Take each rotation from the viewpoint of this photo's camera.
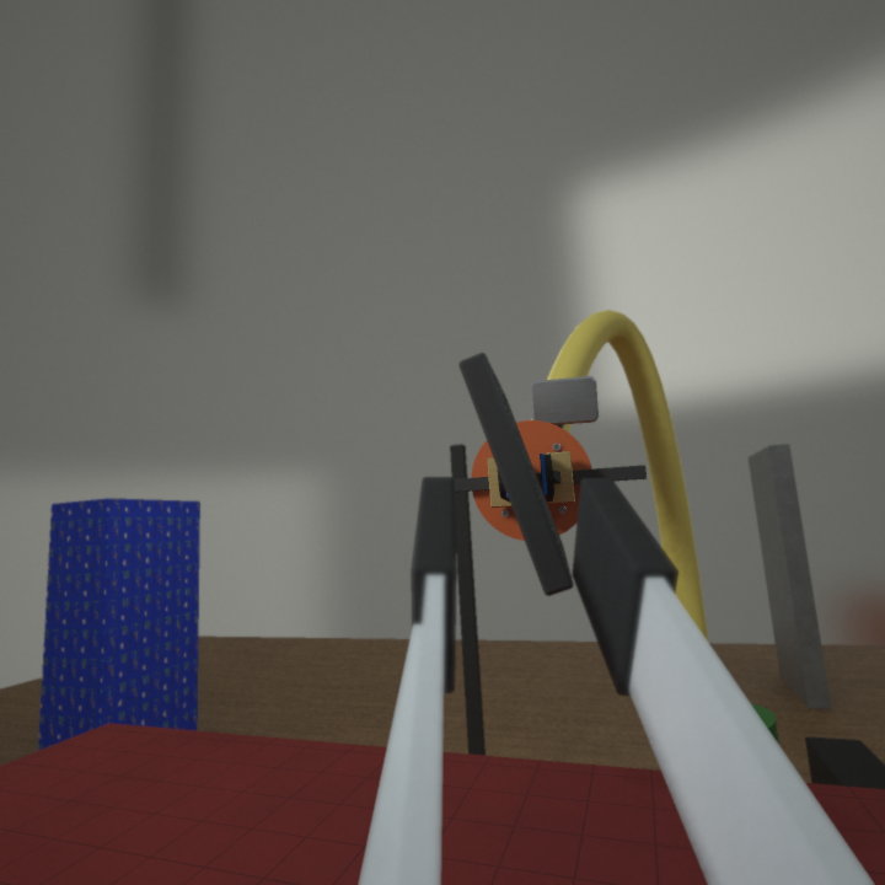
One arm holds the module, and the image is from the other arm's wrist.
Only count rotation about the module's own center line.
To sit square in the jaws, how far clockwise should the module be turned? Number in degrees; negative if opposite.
16
